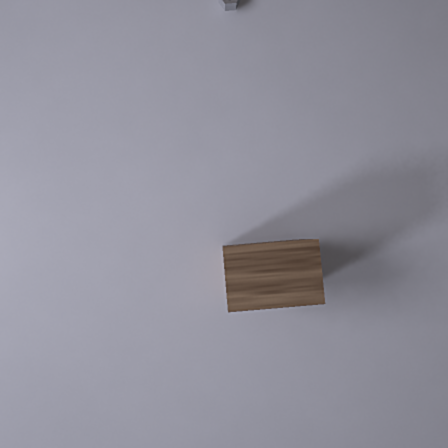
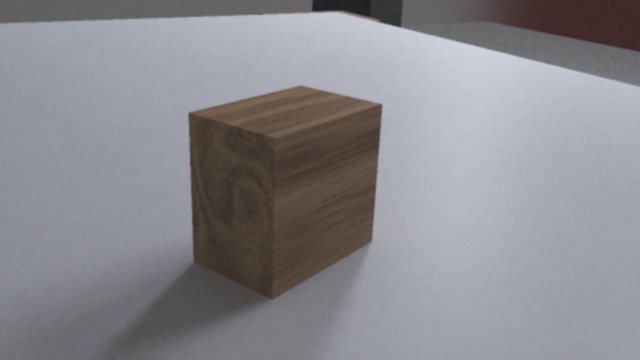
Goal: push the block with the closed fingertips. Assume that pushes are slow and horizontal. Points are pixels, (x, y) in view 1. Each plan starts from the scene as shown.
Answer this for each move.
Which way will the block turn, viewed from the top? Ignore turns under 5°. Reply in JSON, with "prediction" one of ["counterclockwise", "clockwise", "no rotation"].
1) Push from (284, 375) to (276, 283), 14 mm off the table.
{"prediction": "counterclockwise"}
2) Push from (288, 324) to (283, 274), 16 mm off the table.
{"prediction": "counterclockwise"}
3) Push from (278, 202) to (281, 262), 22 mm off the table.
{"prediction": "clockwise"}
